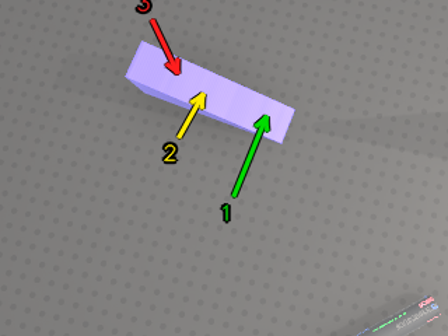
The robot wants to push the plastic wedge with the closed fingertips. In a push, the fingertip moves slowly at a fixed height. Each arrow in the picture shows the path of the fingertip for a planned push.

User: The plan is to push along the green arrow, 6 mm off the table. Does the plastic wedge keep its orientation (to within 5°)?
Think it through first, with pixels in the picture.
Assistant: The push goes from [234, 195] to [265, 117].
In the picture, it goes mostly up.
The center of mass is at [195, 89]. Projected to the push's height, it's at [198, 92].
The push's line passes right of the center of mass.
Pushing up, right of the center of mass, turns it counterclockwise.
Answer: No.
